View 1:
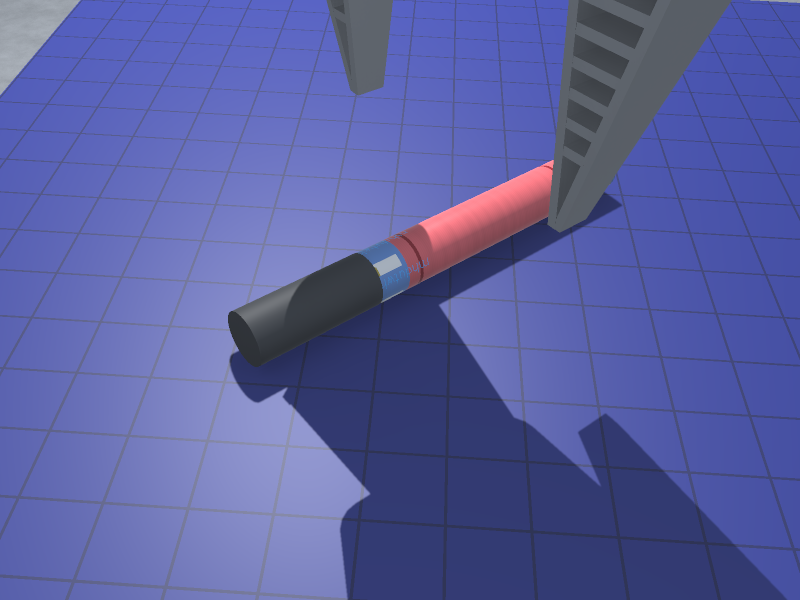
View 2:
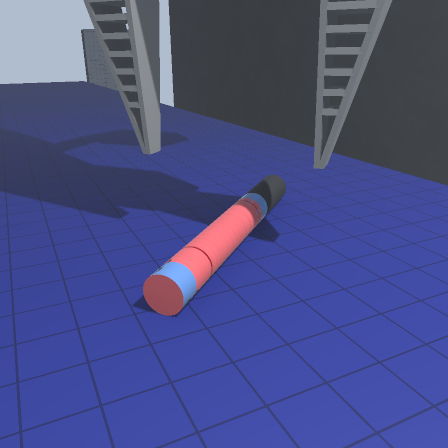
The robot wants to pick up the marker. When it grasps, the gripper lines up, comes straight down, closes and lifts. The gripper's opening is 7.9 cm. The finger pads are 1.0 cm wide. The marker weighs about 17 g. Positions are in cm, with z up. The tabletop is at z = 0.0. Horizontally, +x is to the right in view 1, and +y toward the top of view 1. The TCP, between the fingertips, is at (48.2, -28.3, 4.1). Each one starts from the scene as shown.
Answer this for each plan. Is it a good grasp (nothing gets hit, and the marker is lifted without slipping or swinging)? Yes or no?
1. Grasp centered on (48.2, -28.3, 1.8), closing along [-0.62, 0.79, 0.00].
No
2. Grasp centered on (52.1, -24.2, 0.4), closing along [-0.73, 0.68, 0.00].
Yes
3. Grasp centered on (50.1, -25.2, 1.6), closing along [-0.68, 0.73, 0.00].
No
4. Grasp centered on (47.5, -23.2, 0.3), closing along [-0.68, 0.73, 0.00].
No
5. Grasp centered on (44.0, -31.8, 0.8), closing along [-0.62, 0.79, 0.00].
Yes
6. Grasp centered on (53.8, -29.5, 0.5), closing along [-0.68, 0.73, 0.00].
No
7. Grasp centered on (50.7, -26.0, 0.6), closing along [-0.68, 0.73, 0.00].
Yes
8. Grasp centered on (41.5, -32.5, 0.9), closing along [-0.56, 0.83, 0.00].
No
